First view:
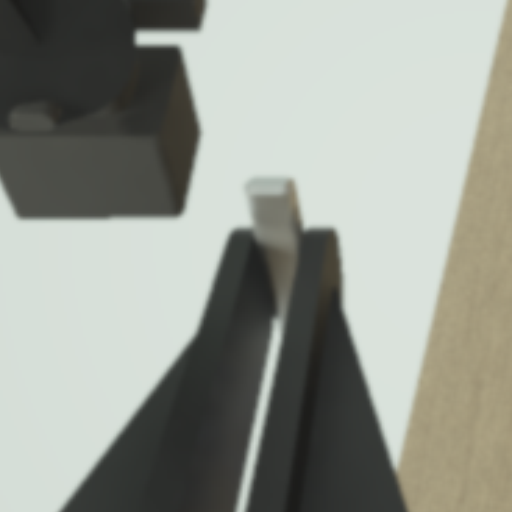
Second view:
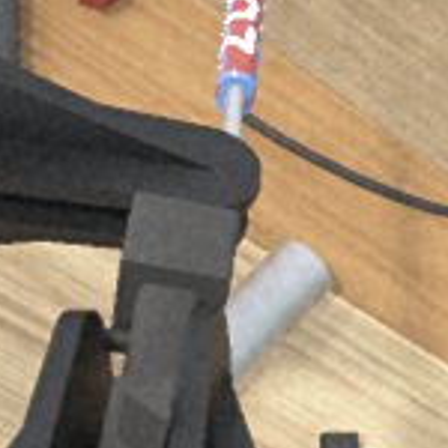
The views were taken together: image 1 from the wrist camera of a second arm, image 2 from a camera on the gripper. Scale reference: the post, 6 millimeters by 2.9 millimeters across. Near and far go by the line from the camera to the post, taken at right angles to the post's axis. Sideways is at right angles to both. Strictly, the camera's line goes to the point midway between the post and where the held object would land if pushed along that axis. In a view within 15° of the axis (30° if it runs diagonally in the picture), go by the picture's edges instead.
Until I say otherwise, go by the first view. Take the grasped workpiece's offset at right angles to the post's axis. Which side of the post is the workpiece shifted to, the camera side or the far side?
The camera side, 0.8 mm.
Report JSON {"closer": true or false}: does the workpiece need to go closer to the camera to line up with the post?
{"closer": false}
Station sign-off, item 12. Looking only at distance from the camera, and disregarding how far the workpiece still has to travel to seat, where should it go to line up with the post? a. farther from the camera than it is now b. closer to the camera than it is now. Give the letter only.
a
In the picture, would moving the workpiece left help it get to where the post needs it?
No
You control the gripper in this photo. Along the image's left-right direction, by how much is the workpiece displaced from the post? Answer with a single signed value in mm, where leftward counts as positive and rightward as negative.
+15.5 mm
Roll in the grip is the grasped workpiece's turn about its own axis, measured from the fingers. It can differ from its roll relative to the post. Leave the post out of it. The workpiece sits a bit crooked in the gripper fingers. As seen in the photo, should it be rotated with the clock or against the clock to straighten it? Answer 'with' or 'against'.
against
